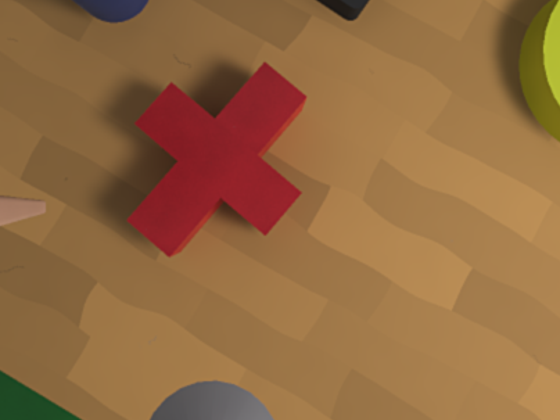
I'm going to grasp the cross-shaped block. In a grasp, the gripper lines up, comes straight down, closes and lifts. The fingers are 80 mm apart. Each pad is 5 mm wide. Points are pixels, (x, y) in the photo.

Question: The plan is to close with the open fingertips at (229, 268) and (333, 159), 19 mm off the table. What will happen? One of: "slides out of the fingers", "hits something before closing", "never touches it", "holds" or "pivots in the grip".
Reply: holds
